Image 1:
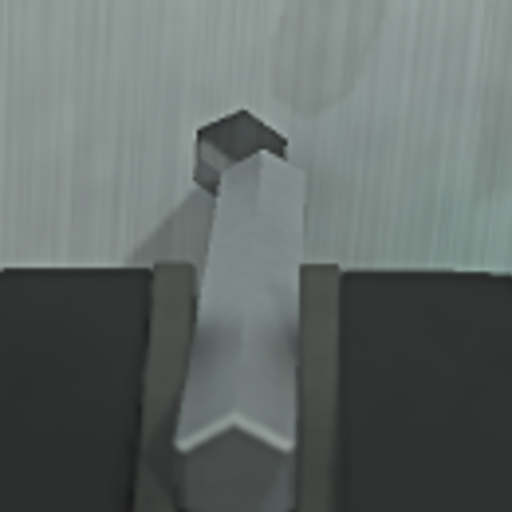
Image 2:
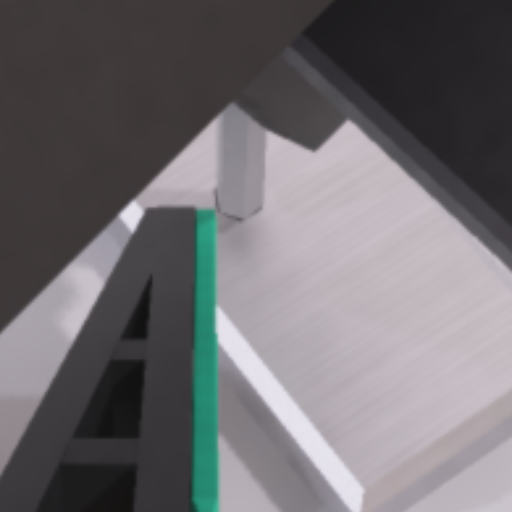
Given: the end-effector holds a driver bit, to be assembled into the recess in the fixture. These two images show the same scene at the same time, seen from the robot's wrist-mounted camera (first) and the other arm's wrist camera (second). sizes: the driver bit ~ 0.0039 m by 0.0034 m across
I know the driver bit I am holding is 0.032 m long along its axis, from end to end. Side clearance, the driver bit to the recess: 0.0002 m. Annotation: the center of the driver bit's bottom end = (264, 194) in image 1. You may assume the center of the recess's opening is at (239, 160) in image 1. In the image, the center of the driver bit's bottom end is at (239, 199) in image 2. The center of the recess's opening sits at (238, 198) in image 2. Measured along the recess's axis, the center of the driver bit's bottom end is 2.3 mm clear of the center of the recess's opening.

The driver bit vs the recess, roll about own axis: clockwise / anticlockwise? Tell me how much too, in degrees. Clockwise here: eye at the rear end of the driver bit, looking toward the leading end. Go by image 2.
6 degrees anticlockwise
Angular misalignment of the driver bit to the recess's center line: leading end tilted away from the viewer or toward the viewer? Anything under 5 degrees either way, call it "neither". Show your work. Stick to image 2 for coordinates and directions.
Leading end at (239, 199)
10 mm back along its center line: (241, 134)
If it were straight, that would be at (242, 132)
The difference has a component of 1.6 px toward the viewer
At about 11.49 px/mm, that's 1.6 / 11.49 = 0.1 mm
Its rear end leans asin(0.1 / 10) = 1° that way, so its leading end points away from the viewer
So: neither
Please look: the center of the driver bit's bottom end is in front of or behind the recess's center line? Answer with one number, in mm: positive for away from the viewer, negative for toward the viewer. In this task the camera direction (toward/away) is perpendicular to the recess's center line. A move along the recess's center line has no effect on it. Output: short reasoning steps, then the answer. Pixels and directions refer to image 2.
Image 2: leading end at (239, 199), recess at (238, 198)
Image 1: leading end at (264, 194), recess at (239, 160)
Let g be the gap along the axis, d the offset away from image 2's camera, and s the offset to the right in image 2
s ≈ 0.1 mm
In image 2 it looks -0.1 mm out along the axis: 0.5 g + 0.87 d = -0.1
In image 1 it looks 1.2 mm out along the axis: 0.22 g - 0.53 d - 0.82 s = 1.2
Solving: g = 2.3 mm, d = -1.5 mm
So: -1.5
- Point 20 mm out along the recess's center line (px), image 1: (217, 289)
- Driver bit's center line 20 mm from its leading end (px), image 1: (249, 344)
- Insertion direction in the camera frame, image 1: [-0.08, -0.40, 0.91]
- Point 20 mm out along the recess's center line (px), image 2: (244, 59)
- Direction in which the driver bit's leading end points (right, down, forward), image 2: [0.02, 0.49, 0.87]
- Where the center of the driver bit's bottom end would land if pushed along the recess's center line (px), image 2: (238, 213)
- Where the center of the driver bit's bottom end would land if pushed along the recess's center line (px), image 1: (265, 181)
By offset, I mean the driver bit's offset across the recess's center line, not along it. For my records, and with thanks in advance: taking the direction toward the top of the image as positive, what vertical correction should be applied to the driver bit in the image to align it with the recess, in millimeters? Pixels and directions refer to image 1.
+0.9 mm
